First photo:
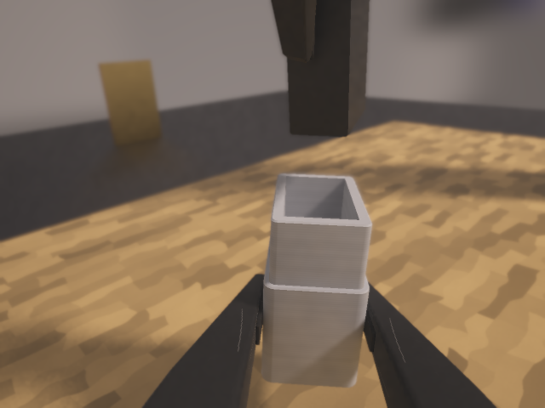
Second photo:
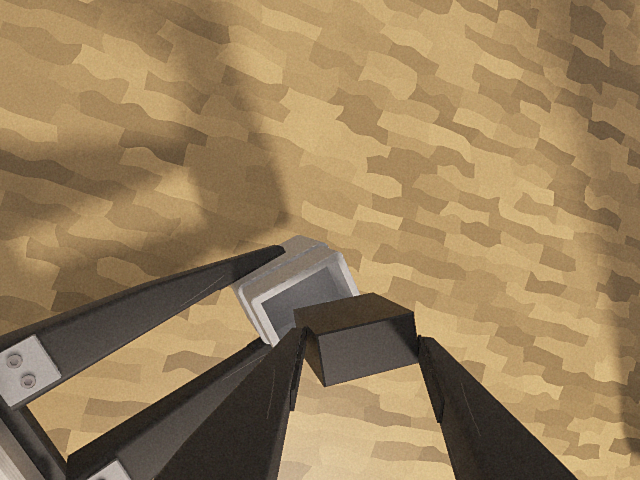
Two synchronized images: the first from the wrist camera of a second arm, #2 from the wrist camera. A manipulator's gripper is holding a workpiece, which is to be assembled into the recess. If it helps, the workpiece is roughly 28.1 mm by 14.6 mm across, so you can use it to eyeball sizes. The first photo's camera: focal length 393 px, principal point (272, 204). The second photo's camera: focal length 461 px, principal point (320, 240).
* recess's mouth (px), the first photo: (317, 195)
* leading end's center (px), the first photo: (330, 122)
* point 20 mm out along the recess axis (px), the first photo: (323, 126)
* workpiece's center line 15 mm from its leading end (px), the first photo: (330, 65)
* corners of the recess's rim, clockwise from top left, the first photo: (286, 176), (345, 178), (359, 220), (282, 216)
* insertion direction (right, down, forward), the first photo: [-0.03, 0.92, 0.38]
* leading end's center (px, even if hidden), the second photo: (336, 321)
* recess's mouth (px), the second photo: (310, 303)
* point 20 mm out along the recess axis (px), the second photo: (329, 317)
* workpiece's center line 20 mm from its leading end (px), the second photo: (355, 337)
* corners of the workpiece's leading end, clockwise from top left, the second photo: (294, 310), (371, 293), (377, 331), (301, 349)
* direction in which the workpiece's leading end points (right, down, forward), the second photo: [-0.24, -0.06, 0.97]
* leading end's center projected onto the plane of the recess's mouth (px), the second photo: (316, 306)
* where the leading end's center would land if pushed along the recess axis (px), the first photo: (324, 193)
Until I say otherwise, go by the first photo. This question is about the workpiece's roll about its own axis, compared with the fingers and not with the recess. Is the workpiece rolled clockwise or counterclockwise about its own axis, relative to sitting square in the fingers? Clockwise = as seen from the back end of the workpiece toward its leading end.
counterclockwise
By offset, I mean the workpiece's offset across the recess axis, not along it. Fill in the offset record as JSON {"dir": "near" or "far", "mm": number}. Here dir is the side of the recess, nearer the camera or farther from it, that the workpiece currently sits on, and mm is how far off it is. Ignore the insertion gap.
{"dir": "far", "mm": 2}
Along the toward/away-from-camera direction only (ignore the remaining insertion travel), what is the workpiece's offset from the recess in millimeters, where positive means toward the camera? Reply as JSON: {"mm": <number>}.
{"mm": -2}
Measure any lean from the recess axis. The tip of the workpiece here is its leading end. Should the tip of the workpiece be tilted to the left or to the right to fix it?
The tip should be tilted to the left.
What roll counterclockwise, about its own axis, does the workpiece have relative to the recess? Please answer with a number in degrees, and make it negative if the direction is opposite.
-17
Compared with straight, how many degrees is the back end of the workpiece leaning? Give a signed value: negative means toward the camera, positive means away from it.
-4°
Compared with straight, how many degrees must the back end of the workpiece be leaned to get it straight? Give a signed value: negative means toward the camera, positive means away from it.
+4°
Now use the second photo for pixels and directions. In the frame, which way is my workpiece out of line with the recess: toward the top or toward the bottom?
bottom
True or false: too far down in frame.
True
